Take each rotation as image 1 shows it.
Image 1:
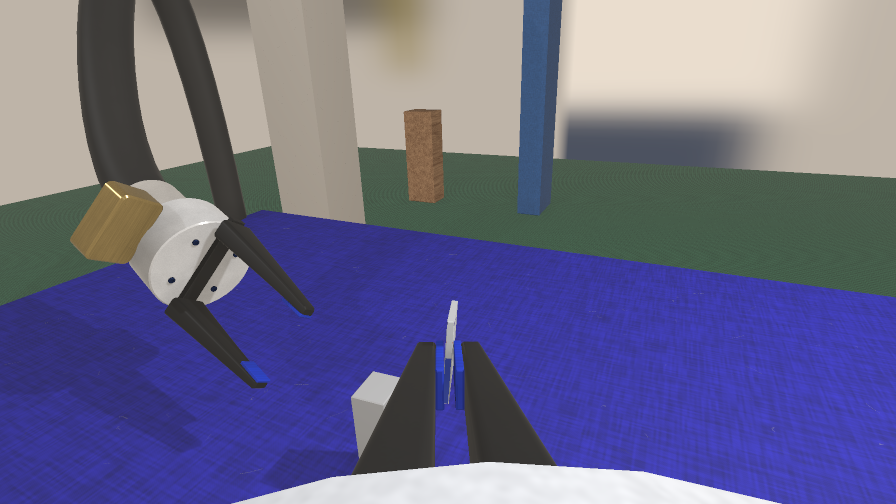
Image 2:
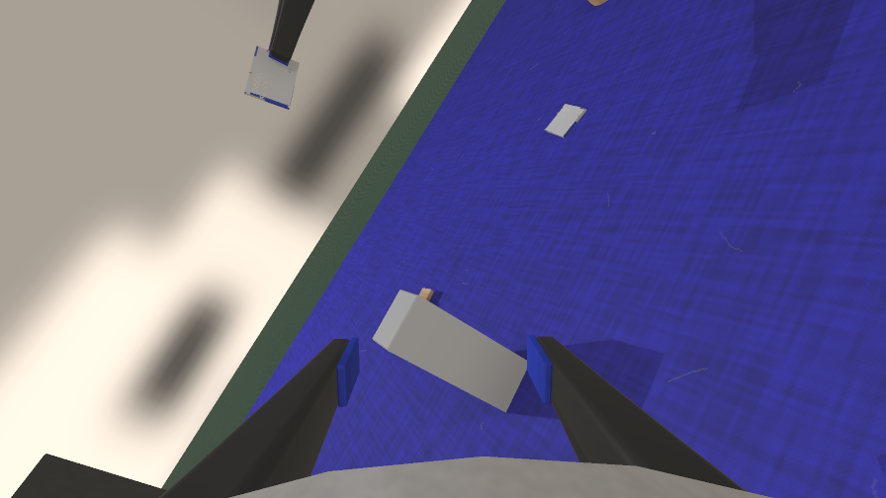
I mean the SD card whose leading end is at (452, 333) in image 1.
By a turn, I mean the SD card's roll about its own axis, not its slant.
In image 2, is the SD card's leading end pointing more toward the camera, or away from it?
toward

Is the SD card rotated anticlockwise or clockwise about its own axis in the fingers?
clockwise

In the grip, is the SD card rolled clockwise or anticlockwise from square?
clockwise
